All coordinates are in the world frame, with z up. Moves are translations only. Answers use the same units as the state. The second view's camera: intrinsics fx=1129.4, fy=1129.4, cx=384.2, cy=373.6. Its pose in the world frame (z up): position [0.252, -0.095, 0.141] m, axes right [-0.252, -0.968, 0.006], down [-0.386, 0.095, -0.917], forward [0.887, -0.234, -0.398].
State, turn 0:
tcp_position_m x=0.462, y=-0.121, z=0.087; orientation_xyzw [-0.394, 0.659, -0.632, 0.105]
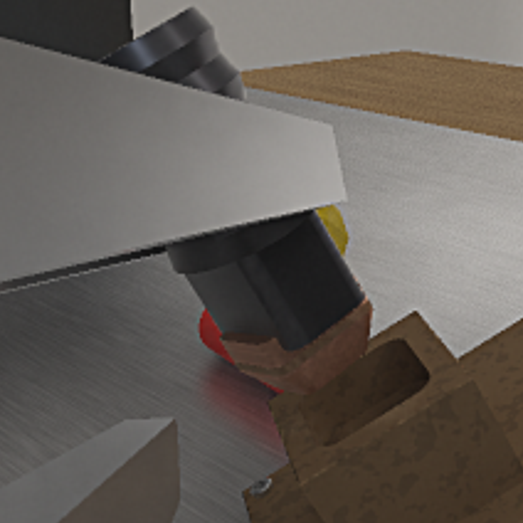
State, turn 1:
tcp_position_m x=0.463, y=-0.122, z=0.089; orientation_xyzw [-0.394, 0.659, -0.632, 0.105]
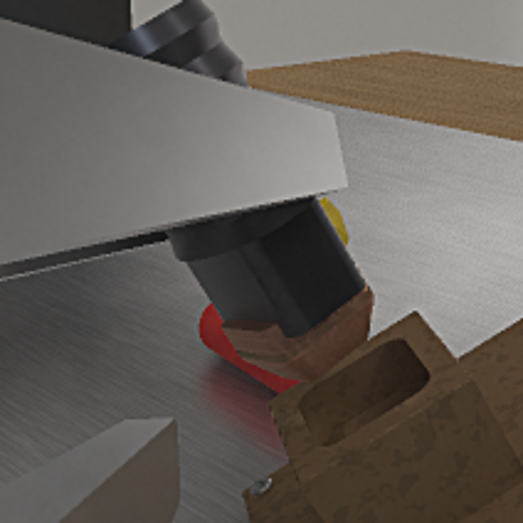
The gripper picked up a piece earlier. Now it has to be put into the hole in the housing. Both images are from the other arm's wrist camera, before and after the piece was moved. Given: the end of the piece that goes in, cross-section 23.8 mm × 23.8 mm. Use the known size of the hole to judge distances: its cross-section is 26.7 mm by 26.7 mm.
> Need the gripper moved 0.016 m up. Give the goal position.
x=0.463, y=-0.122, z=0.105

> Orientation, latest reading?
[-0.394, 0.659, -0.632, 0.105]

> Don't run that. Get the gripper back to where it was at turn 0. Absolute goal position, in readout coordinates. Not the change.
x=0.462, y=-0.121, z=0.087
